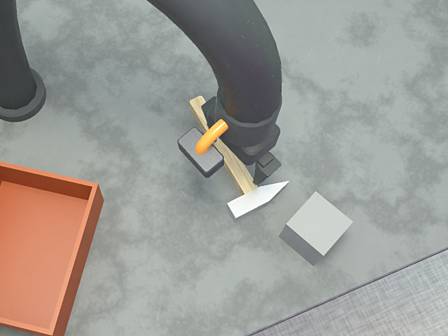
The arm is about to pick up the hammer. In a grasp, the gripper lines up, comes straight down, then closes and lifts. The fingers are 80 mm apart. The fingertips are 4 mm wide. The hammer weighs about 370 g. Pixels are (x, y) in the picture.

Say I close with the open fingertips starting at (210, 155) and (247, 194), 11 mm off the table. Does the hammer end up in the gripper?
No
